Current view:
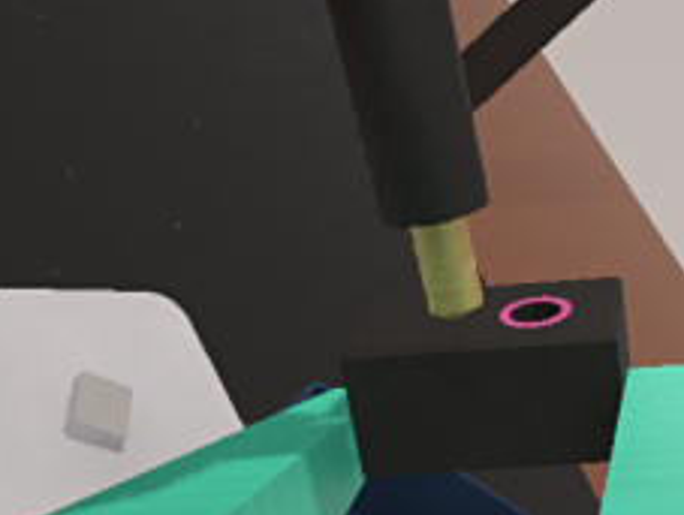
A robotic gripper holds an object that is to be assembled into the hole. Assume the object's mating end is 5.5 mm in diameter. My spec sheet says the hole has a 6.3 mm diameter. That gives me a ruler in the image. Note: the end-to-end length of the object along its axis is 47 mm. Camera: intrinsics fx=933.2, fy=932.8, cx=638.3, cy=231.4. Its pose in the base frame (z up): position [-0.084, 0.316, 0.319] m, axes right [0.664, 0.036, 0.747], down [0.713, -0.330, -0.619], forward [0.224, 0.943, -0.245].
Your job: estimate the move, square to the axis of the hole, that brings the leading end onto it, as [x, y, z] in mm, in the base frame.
[3.3, 12.7, 4.4]

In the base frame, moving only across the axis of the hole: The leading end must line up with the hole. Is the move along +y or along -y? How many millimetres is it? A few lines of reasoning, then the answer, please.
Move right ≈ 8.3 mm, along [0.58, 0.23, 0.78]
Move farther from the camera ≈ 11.1 mm, along [-0.14, 0.97, -0.18]
y: 8.3 × 0.23 + 11.1 × 0.97 = 12.7 mm
Answer: +y, 12.7 mm

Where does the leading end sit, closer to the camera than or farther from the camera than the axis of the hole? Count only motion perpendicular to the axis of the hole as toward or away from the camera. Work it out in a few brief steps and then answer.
Leading end at (457, 311), hole at (535, 312)
Gap along the axis ≈ 6.1 mm
Pushed straight in, it lands at (466, 365)
Its miss has a component of 41.6 px closer to the camera
Scale that way ≈ 3.75 px/mm
Offset = 41.6 / 3.75 = 11.1 mm
Answer: closer

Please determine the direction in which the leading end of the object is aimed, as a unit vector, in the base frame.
[0.83, -0.01, -0.55]

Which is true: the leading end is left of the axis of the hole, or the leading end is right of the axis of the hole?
left

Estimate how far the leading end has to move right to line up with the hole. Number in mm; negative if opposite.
+8.3

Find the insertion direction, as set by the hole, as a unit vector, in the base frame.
[0.80, 0.00, -0.60]
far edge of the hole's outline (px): (533, 301)
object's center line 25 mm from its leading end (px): (403, 68)
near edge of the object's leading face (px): (458, 318)
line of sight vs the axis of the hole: 67°
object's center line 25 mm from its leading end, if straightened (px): (419, 67)
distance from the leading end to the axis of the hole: 13.8 mm
